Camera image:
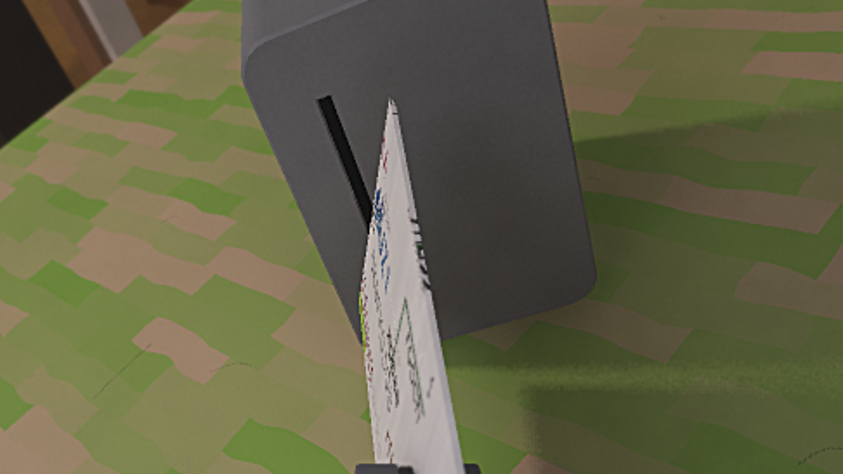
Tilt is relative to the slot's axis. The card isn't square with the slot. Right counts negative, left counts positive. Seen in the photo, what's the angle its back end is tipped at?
2°

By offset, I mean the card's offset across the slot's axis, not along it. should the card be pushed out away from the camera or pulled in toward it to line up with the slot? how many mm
pushed out away from the camera, 5 mm

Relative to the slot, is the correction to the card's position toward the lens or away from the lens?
Away from the lens

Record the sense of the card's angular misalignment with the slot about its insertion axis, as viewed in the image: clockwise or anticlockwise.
clockwise

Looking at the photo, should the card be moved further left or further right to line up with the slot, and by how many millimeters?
Further left, 2 mm

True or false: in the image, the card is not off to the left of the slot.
True

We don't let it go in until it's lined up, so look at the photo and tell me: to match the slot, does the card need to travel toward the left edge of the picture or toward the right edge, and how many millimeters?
Toward the left edge, 2 mm

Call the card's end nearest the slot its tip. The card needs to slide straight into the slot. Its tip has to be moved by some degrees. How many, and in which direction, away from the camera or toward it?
5 degrees, away from the camera.
